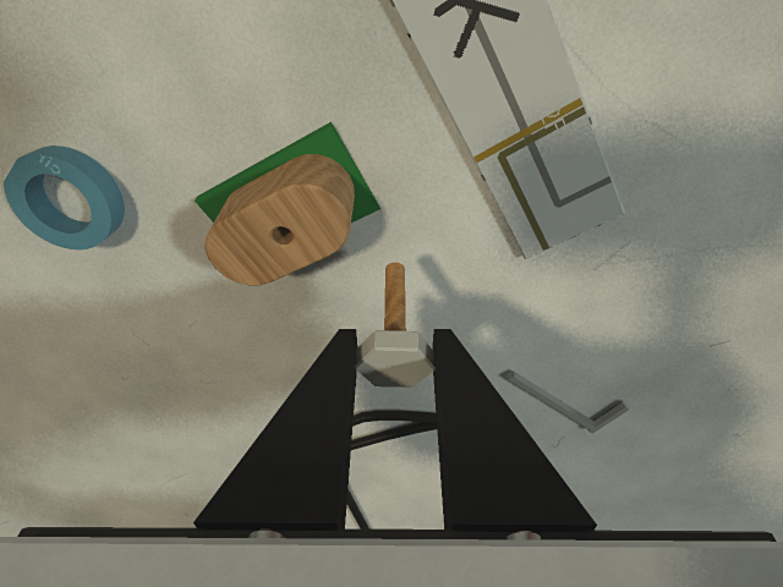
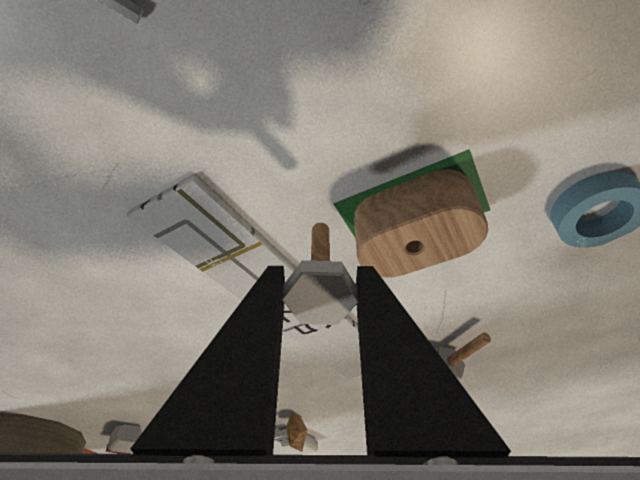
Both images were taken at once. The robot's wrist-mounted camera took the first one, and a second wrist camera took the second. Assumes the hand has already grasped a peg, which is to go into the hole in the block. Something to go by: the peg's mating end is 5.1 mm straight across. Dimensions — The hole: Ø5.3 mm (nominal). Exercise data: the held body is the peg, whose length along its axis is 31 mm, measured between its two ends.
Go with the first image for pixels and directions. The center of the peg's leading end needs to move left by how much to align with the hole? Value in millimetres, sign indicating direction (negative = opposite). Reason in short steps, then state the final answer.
Tip at (395, 268), hole at (282, 237)
Gap along the axis ≈ 1.5 mm
Pushed straight in, it lands at (395, 265)
Its miss has a component of 116.0 px right
Scale that way ≈ 3.92 px/mm
Offset = 116.0 / 3.92 = 29.6 mm
Answer: 29.6
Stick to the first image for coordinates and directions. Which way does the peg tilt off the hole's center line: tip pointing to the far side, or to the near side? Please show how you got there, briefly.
If it were straight, the peg would be seen about 36° from end-on
It's seen about 46° from end-on
Its tail end leans 46 - 36 = 10° to the far side, so its tip points to the near side
Answer: near side
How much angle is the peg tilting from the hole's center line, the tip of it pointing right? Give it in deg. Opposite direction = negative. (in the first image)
-2
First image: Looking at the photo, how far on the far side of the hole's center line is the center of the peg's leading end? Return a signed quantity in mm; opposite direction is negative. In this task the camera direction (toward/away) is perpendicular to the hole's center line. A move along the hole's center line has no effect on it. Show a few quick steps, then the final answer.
The first image: tip at (395, 268), hole at (282, 237)
The second image: tip at (320, 229), hole at (414, 248)
Let g be the gap along the axis, d the offset away from the first image's camera, and s the offset to the right in the first image
s ≈ 29.6 mm
In the first image it looks -2.1 mm out along the axis: 0.56 g + 0.81 d - 0.18 s = -2.1
In the second image it looks -10.4 mm out along the axis: 0.72 g - 0.62 d - 0.33 s = -10.4
Solving: g = 1.6 mm, d = 2.9 mm
Answer: 2.9
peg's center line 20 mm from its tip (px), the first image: (395, 330)
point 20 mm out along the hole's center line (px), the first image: (265, 286)
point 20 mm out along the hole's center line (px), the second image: (425, 300)
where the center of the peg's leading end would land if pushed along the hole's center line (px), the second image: (320, 226)
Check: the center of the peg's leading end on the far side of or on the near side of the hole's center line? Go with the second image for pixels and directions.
near side
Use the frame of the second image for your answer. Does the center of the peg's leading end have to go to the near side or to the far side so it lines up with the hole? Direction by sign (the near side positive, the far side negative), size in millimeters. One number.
-12.8
